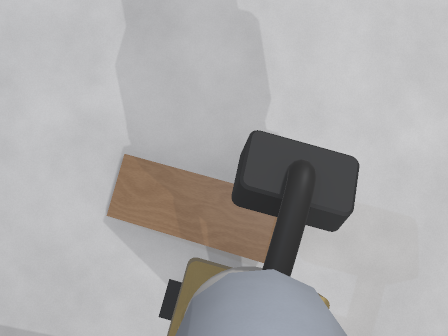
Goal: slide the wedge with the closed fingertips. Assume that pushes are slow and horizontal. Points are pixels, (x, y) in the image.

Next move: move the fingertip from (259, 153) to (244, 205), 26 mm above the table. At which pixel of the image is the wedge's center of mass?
(214, 213)

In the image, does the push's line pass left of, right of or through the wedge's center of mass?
Right of it

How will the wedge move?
It slides, and turns clockwise by about 15° (seen from above).
